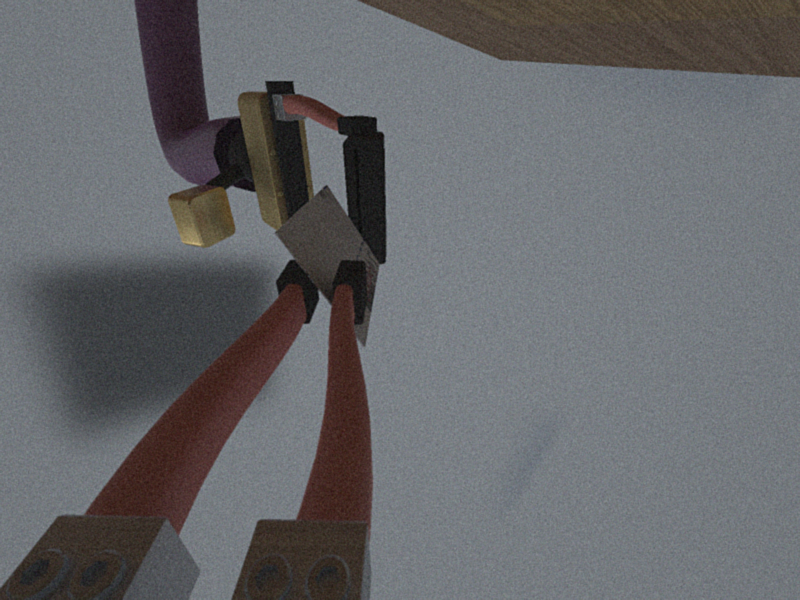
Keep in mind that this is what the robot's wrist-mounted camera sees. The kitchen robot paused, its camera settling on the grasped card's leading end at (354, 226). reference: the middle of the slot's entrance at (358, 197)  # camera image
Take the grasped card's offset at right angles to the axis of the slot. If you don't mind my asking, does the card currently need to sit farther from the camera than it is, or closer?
closer
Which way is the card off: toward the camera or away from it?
Away from the camera, 10.2 mm.
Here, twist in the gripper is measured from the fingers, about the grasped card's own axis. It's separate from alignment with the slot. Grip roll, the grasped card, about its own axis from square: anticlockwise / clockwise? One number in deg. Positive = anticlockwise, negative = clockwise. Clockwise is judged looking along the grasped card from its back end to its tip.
+31
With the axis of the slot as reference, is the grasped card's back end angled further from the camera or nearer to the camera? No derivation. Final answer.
Nearer
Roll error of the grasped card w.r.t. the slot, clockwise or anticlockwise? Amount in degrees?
31° anticlockwise
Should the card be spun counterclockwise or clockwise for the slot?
Clockwise
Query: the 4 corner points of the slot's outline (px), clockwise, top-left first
(353, 150), (357, 150), (362, 238), (359, 238)
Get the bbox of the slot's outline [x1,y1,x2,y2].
[353, 150, 362, 238]
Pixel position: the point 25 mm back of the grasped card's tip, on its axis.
(347, 240)
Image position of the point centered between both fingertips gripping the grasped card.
(329, 281)
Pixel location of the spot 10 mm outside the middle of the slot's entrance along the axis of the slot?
(357, 202)
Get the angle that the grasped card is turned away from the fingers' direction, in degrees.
4
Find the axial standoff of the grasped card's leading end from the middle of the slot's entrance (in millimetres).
23.3
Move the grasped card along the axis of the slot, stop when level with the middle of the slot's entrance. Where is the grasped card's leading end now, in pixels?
(357, 213)
